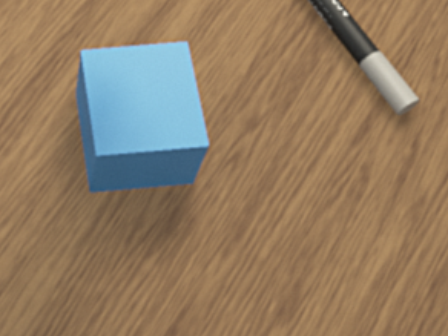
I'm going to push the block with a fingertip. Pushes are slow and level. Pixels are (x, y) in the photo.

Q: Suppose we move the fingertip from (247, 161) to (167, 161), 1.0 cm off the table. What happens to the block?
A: It slides, and turns clockwise by about 35° (seen from above).
